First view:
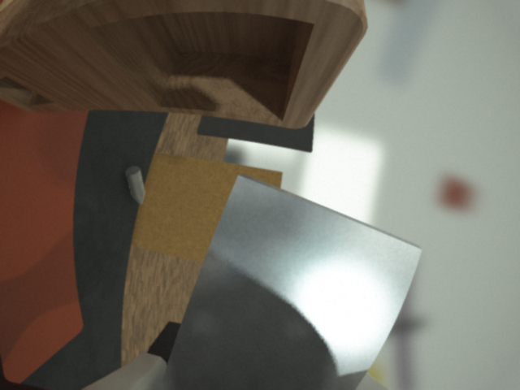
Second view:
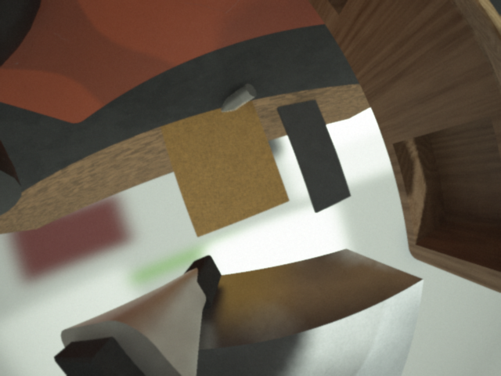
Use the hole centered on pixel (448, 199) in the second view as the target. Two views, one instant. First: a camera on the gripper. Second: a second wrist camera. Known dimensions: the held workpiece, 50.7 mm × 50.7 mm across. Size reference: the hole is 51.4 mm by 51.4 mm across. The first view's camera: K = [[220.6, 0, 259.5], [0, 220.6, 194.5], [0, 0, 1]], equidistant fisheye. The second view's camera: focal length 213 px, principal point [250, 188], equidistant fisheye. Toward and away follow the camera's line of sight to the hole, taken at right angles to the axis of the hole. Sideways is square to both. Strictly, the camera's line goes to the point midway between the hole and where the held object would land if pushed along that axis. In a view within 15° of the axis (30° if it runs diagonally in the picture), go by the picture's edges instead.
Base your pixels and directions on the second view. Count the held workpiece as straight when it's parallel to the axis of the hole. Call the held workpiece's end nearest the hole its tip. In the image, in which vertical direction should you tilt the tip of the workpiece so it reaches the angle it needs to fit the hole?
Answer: Up
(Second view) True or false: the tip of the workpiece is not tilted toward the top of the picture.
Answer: True
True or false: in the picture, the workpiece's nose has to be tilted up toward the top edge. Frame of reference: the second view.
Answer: True
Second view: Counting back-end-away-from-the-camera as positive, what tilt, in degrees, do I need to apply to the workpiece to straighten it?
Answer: 11 degrees
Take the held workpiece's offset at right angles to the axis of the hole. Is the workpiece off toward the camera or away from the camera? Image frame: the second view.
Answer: away from the camera
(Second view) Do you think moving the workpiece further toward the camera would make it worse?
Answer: No
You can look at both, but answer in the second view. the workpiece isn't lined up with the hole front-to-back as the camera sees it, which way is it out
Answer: back, away from the camera
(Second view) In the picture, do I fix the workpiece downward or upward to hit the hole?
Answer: Fix it upward in the picture.
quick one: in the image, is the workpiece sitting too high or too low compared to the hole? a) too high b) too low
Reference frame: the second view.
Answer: b
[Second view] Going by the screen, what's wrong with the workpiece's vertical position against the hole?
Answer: It's low
